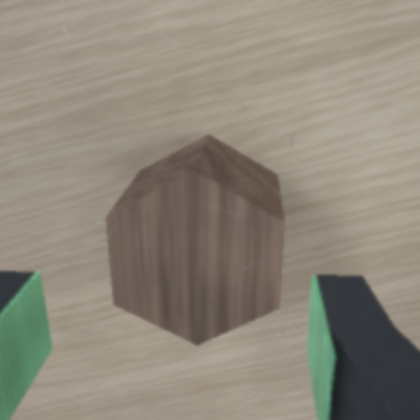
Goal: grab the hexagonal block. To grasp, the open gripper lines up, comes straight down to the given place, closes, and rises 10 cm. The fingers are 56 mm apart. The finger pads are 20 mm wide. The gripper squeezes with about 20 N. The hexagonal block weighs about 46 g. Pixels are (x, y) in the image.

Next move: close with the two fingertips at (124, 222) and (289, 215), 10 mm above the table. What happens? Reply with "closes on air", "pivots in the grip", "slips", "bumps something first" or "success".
success
